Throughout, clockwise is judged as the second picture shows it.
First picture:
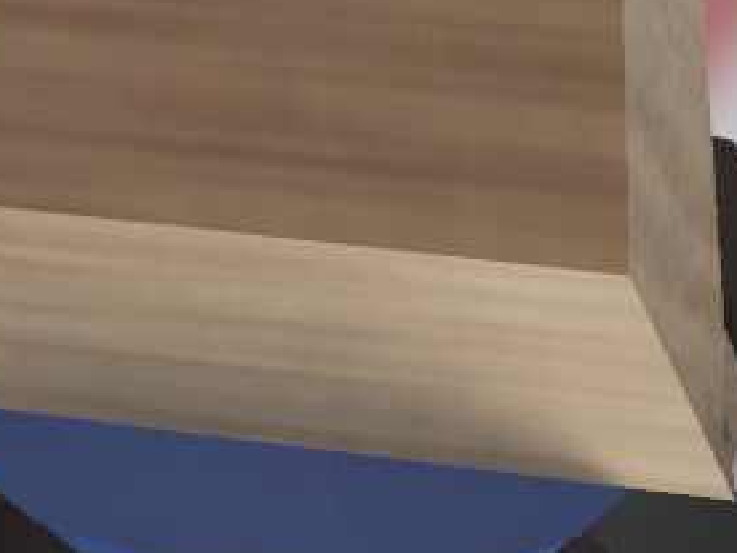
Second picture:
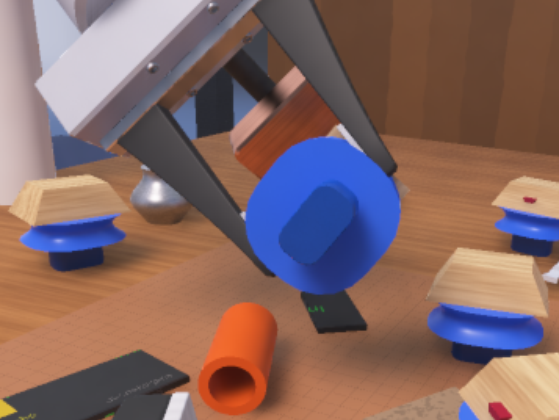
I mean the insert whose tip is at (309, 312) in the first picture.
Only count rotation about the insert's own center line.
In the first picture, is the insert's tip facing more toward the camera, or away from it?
Away
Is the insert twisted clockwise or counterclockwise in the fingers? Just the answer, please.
Counterclockwise
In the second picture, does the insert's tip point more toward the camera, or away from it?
Toward
